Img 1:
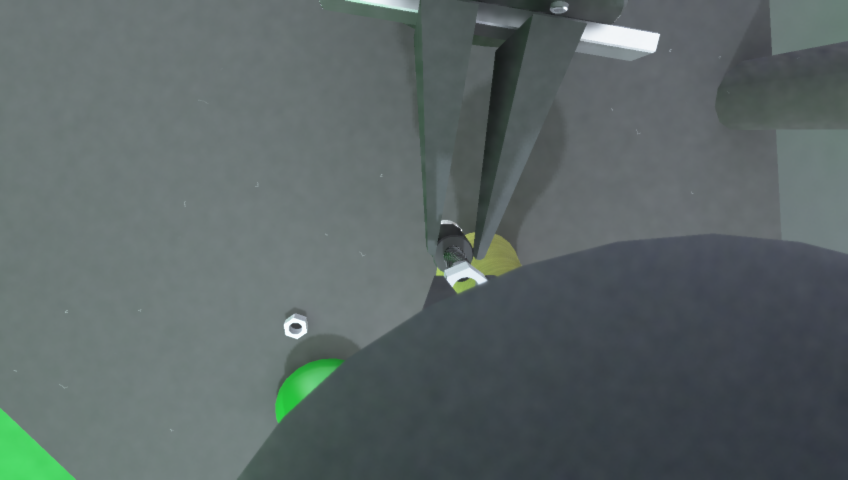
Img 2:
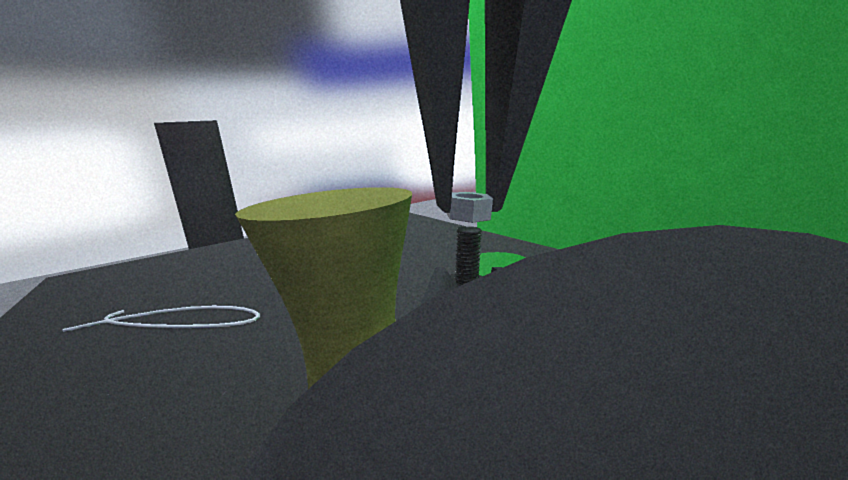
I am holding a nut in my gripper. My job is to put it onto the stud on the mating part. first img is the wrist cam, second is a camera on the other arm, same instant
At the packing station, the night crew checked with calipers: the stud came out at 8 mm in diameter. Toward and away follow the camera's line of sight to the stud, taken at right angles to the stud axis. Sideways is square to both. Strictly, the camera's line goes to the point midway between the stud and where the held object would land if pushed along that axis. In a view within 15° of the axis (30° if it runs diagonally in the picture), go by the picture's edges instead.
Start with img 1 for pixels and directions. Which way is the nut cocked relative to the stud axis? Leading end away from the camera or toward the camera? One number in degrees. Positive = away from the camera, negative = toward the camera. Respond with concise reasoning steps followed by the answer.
Leading end at [462, 282]
10 mm back along its center line: [467, 294]
If it were straight, that would be at [468, 295]
The difference has a component of 1.1 px toward the camera
At about 3.04 px/mm, that's 1.1 / 3.04 = 0.4 mm
Its rear end leans asin(0.4 / 10) = 2° that way, so its leading end points away from the camera
Final answer: 2
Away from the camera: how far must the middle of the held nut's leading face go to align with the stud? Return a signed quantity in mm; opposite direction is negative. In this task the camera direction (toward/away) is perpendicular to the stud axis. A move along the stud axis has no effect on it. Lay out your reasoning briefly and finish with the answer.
Img 1: leading end at [462, 282], stud at [461, 271]
Img 2: leading end at [467, 217], stud at [469, 228]
Let g be the gap along the axis, d the offset away from img 1's camera, and s the offset to the right in img 1
s ≈ -1.3 mm
In img 1 it looks 3.4 mm out along the axis: 0.39 g + 0.92 d + 0.01 s = 3.4
In img 2 it looks 3.7 mm out along the axis: 0.97 g + 0.17 d - 0.16 s = 3.7
Solving: g = 3.2 mm, d = 2.4 mm
Final answer: -2.4
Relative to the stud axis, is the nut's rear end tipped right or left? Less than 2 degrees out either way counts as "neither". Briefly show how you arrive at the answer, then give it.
Leading end at [462, 282]
10 mm back along its center line: [467, 294]
If it were straight, that would be at [468, 295]
The difference has a component of 0.0 px left
At about 3.36 px/mm, that's 0.0 / 3.36 = 0.0 mm
Its rear end leans asin(0.0 / 10) = 0° that way
Final answer: neither
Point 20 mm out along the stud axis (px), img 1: [474, 297]
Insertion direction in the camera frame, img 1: [-0.07, -0.27, 0.96]
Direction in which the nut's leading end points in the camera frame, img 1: [-0.06, -0.24, 0.97]
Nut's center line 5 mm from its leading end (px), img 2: [469, 201]
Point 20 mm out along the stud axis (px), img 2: [472, 163]
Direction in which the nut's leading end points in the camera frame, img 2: [-0.04, 0.95, 0.30]
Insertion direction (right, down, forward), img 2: [-0.02, 0.96, 0.27]
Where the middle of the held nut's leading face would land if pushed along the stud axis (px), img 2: [467, 226]
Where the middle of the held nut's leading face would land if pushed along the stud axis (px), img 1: [460, 278]
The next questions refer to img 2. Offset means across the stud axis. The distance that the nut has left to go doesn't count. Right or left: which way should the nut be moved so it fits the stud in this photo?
right
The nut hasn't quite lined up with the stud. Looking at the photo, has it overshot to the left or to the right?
It has overshot to the left.
